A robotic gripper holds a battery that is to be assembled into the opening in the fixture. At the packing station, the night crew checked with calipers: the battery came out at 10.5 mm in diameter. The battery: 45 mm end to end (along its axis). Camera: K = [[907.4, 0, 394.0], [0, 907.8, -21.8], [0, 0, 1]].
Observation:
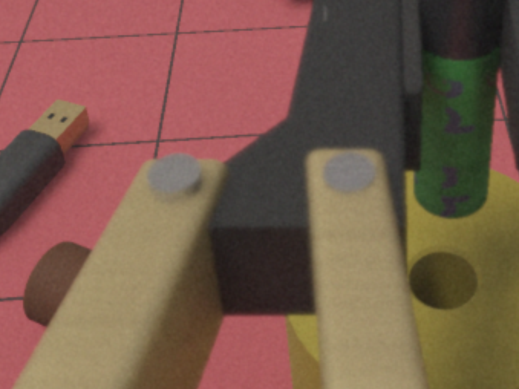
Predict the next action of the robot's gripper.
Shift the battery 5 mm further from the camera. Then guide it straight in.
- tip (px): (450, 191)
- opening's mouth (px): (443, 277)
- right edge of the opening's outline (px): (477, 279)
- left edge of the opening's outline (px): (408, 274)
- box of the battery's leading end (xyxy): [414, 165, 486, 219]
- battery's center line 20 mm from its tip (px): (456, 83)
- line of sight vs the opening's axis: 37.5°
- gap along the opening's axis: 25 mm
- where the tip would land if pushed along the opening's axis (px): (444, 303)
